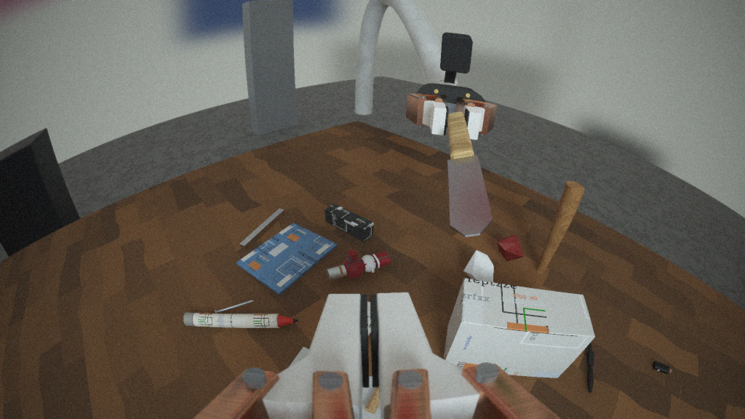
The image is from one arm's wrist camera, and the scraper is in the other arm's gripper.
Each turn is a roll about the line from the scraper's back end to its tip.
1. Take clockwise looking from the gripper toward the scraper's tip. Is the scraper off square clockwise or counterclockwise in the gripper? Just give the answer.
clockwise
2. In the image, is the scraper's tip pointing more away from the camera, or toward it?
toward
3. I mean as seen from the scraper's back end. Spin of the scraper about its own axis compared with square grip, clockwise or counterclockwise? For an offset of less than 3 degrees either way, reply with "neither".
clockwise
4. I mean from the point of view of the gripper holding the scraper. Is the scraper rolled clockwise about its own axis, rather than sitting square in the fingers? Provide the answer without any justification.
yes
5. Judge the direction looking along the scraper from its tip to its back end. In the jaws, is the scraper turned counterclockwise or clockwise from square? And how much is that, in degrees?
counterclockwise, 19 degrees
